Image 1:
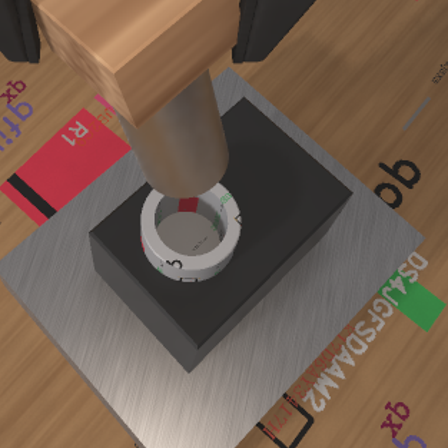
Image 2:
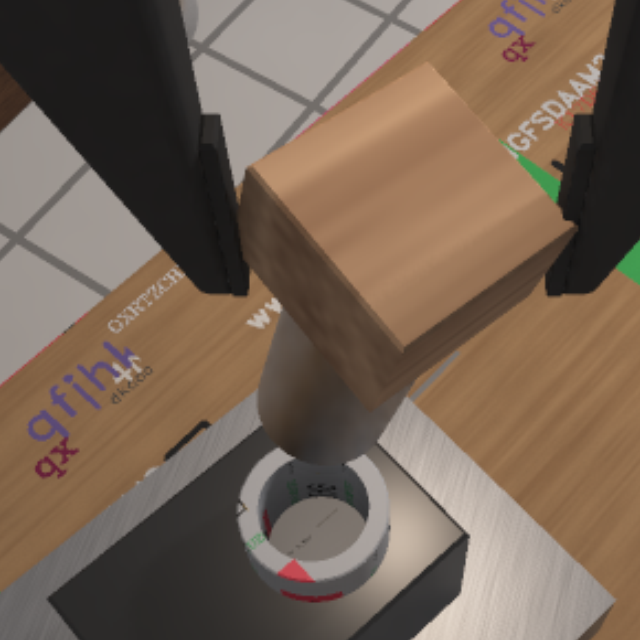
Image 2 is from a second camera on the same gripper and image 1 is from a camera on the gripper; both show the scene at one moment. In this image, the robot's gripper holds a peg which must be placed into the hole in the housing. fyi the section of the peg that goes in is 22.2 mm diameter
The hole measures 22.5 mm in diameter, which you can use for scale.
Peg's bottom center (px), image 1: [184, 157]
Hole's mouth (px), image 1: [191, 219]
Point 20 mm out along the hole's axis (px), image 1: [195, 196]
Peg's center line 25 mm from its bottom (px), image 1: [166, 105]
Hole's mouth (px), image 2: [313, 507]
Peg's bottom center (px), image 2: [323, 401]
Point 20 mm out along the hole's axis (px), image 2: [306, 469]
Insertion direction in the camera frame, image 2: [0.00, 0.50, 0.87]
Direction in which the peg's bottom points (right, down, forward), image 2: [-0.21, 0.42, 0.88]
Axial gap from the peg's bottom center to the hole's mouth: 48 mm
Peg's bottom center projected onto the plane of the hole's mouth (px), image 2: [336, 504]
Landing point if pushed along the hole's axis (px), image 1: [175, 221]
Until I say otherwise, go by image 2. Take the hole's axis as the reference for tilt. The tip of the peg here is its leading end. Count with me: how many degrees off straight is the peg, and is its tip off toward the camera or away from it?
7 degrees, away from the camera.
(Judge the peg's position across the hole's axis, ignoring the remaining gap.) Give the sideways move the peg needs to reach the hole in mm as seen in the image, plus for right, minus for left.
-5 mm
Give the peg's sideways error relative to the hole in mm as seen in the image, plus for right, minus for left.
+5 mm
